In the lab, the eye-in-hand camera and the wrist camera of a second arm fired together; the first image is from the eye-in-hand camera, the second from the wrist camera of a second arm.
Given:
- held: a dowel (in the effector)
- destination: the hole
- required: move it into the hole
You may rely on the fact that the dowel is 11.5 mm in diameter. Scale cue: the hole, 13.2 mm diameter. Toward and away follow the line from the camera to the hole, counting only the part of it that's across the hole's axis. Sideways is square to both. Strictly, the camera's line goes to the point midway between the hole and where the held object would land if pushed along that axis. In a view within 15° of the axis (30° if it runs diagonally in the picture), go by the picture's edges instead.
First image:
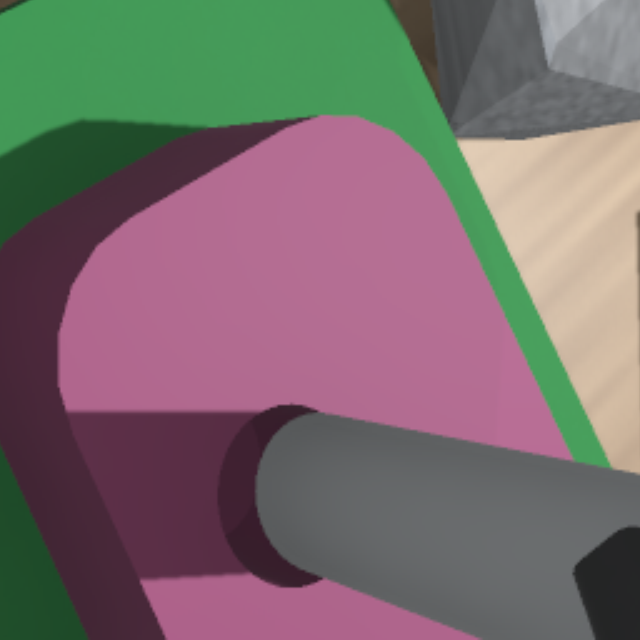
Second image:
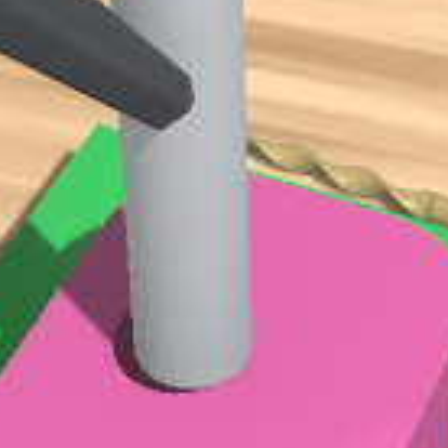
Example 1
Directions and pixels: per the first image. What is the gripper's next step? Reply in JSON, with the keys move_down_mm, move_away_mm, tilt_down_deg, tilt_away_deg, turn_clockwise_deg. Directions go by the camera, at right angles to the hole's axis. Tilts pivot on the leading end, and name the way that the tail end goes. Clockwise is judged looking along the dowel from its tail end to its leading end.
{"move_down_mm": 0.8, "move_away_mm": -1.8, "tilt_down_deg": 1, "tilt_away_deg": 2, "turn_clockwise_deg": 0}
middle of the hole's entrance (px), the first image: (292, 494)
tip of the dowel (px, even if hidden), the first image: (316, 490)
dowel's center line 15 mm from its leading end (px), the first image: (444, 527)
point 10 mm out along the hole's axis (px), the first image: (376, 521)
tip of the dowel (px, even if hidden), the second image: (193, 349)
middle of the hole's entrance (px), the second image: (179, 341)
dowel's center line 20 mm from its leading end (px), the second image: (186, 195)
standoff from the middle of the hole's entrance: 0.4 mm
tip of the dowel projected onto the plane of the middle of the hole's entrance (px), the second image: (193, 351)
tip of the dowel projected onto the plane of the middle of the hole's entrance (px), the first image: (314, 489)

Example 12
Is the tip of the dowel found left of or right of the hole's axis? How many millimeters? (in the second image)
1.4 mm right

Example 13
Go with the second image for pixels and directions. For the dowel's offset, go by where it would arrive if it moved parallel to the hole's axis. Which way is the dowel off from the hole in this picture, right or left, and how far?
Right, 1.4 mm

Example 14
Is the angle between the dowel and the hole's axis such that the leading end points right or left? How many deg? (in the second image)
0 degrees
